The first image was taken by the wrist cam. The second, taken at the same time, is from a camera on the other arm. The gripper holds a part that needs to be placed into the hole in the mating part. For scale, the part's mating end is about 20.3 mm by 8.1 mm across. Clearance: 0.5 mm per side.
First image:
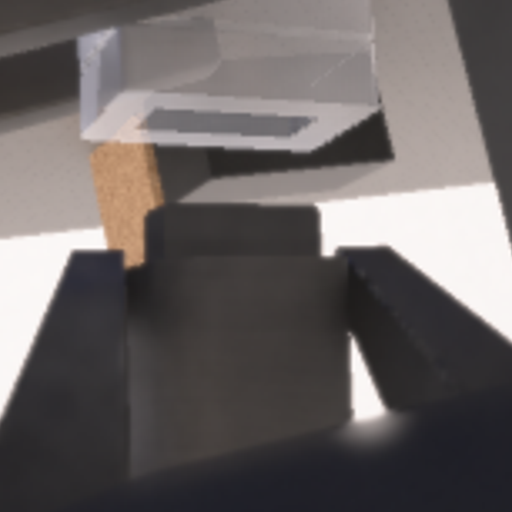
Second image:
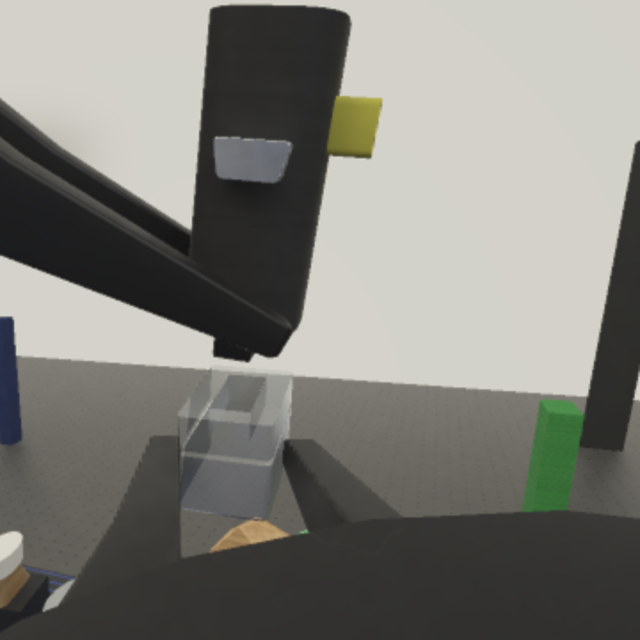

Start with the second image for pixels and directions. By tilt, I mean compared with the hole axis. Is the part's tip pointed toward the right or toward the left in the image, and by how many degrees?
Toward the left, 5°

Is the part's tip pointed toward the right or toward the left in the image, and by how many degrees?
Toward the left, 5°
